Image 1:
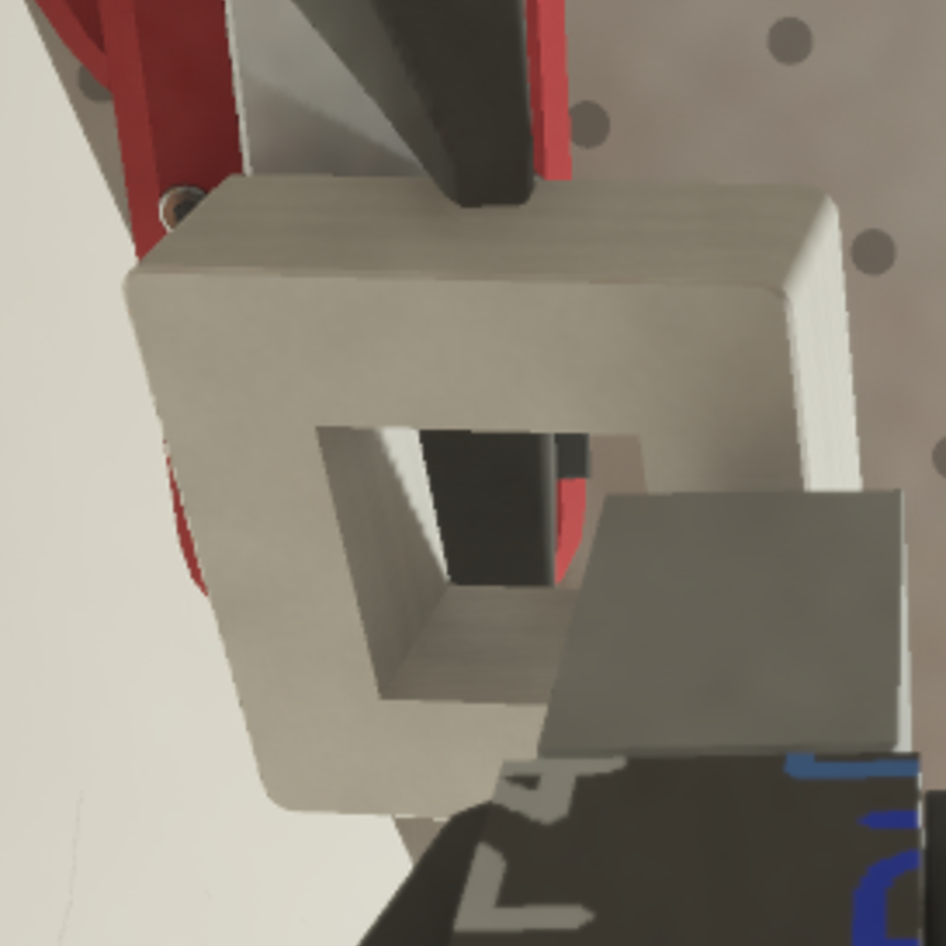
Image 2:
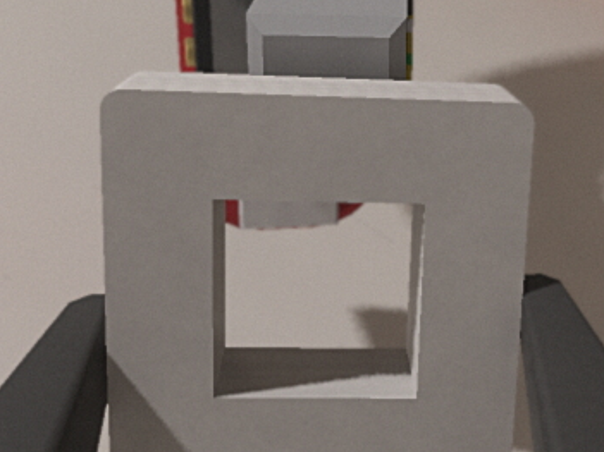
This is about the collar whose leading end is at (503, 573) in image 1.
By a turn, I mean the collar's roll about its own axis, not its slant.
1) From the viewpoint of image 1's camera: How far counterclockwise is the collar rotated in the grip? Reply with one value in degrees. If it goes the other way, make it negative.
+5.0
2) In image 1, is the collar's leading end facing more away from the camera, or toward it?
Toward
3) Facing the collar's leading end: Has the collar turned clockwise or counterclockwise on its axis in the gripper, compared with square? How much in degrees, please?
Counterclockwise, 5.0°
